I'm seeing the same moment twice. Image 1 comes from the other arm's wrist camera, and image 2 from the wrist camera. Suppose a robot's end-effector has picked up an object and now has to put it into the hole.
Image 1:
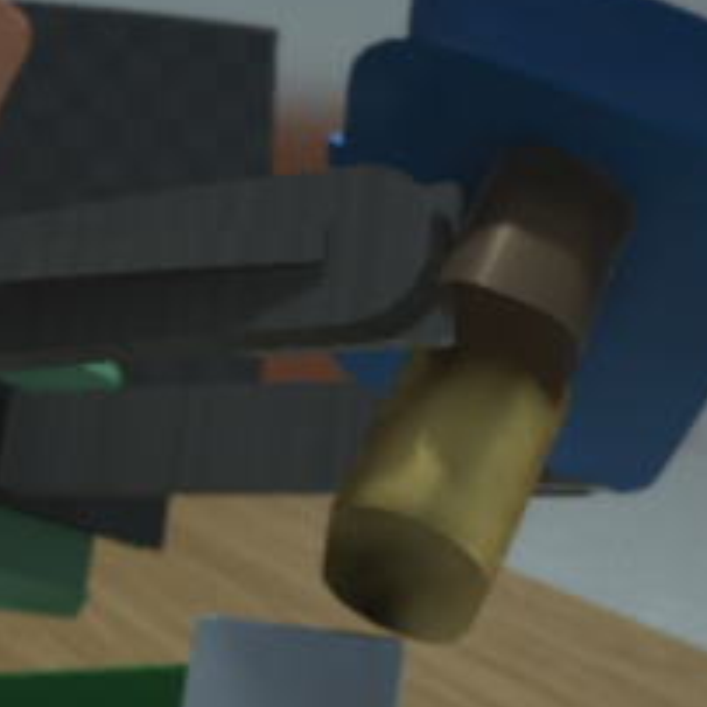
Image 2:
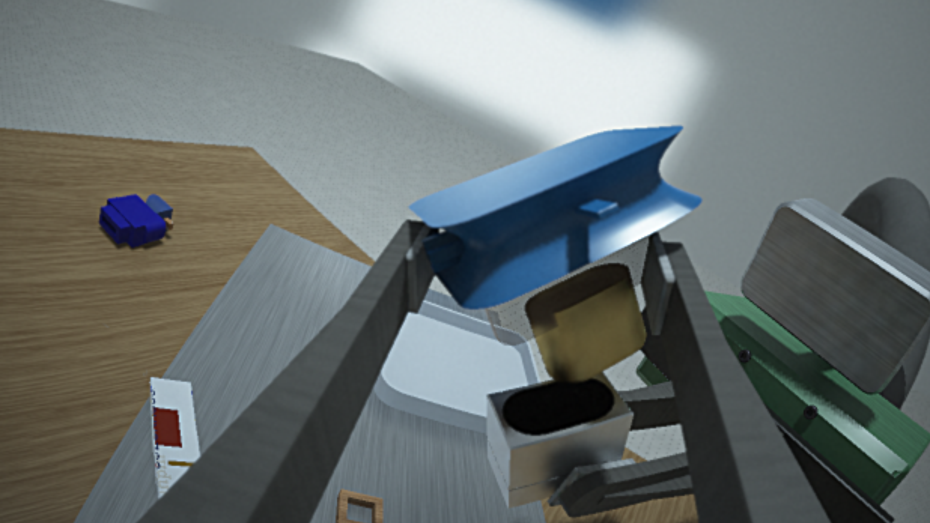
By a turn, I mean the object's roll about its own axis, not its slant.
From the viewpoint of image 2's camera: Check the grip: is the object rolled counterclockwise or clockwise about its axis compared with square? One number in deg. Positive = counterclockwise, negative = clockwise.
+26

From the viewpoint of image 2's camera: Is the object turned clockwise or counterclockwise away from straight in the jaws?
Counterclockwise

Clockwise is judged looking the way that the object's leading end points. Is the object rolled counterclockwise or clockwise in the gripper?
Counterclockwise

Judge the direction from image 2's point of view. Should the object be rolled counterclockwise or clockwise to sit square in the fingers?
Clockwise
